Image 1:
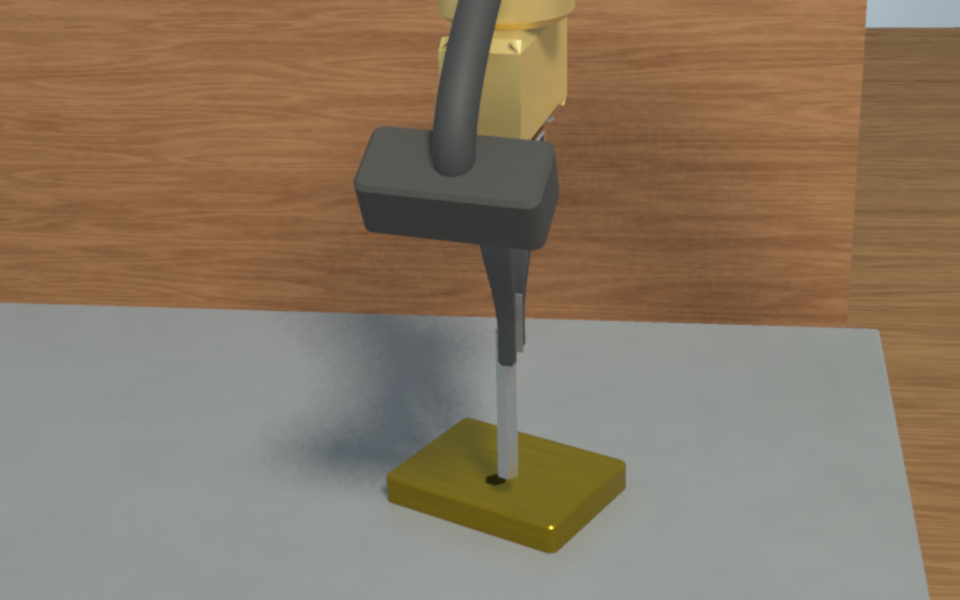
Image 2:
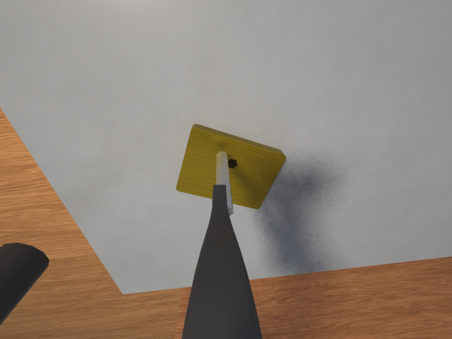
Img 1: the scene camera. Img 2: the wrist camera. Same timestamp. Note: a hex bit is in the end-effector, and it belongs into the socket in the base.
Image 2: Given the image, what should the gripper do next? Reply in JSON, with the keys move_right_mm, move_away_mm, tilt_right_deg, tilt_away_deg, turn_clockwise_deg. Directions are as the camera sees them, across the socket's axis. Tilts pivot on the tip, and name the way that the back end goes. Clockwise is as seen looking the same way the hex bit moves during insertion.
{"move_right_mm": 7.2, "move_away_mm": 13.5, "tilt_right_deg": 1, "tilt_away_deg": 0, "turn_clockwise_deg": 0}
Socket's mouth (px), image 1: [495, 479]
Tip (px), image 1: [508, 474]
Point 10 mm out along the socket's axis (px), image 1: [494, 458]
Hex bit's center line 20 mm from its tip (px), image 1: [507, 430]
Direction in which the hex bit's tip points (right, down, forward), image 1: [0.02, 0.92, 0.40]
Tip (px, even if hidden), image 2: [222, 155]
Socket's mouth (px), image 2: [232, 163]
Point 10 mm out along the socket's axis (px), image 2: [233, 169]
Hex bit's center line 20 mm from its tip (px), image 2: [222, 168]
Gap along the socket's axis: 10.5 mm
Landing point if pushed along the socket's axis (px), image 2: [221, 150]
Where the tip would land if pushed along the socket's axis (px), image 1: [509, 497]
